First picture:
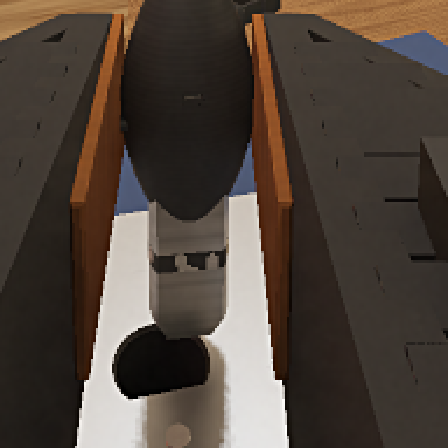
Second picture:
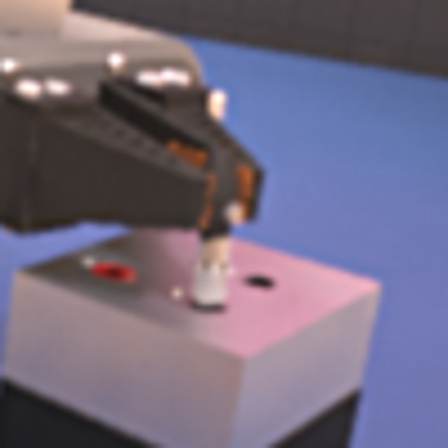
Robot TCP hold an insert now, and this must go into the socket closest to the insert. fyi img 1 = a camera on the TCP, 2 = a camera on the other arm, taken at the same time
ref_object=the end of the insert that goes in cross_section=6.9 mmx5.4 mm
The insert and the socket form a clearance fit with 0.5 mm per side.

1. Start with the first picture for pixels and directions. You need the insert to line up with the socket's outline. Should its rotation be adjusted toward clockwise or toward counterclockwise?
It should be adjusted toward counterclockwise.
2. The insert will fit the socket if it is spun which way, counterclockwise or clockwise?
counterclockwise
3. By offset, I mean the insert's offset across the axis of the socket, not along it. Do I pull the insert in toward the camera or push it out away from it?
Pull it in toward the camera, 2 mm.
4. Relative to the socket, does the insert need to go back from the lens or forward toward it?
Forward toward the lens, 2 mm.
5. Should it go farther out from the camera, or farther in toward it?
Farther in toward the camera, 2 mm.
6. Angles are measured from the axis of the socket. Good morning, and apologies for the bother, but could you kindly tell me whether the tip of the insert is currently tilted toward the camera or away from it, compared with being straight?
Away
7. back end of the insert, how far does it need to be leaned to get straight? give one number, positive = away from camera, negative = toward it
+5°
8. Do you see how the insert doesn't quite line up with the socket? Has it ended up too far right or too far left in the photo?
It's ended up too far right.
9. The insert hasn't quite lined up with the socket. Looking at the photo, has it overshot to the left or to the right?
It has overshot to the right.
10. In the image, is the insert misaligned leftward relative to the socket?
No
